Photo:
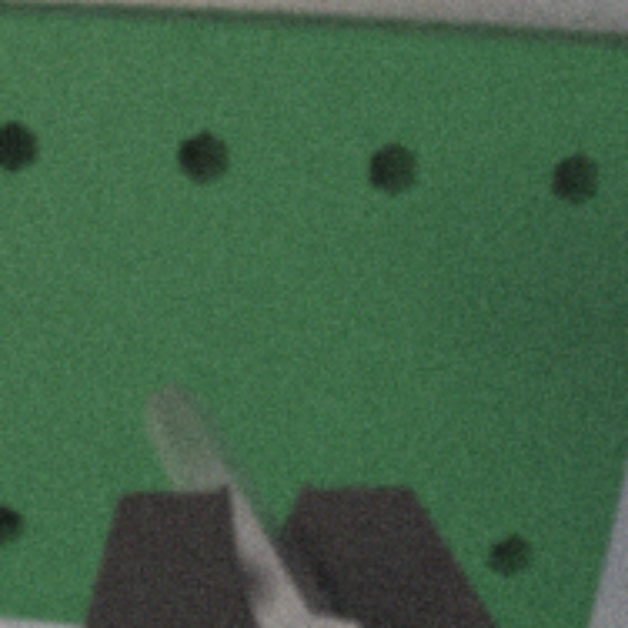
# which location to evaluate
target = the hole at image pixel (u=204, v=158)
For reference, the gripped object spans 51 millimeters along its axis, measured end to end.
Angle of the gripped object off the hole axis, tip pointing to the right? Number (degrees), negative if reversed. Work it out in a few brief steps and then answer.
Tip at (172, 410)
30 mm back along its center line: (248, 551)
If it were straight, that would be at (160, 598)
The difference has a component of 85.1 px to the right
At about 14.5 px/mm, that's 85.1 / 14.5 = 5.9 mm
Its back end leans asin(5.9 / 30) = 11° that way, so its tip points to the left
So: -11
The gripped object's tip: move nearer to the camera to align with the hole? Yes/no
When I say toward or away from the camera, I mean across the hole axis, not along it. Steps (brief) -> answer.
Tip at (172, 410), hole at (204, 158)
Gap along the axis ≈ 44.9 mm
Pushed straight in, it lands at (181, 240)
Its miss has a component of 82.1 px further from the camera
Scale that way ≈ 8.32 px/mm
Offset = 82.1 / 8.32 = 9.9 mm
So: yes
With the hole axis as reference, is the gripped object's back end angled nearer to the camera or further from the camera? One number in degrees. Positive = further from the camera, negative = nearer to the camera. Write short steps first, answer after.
Tip at (172, 410)
30 mm back along its center line: (248, 551)
If it were straight, that would be at (160, 598)
The difference has a component of 43.1 px nearer to the camera
At about 12.2 px/mm, that's 43.1 / 12.2 = 3.5 mm
Its back end leans asin(3.5 / 30) = 7° that way, so its tip points further from the camera
So: -7
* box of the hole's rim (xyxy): [178, 131, 229, 184]
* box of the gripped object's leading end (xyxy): [144, 381, 201, 439]
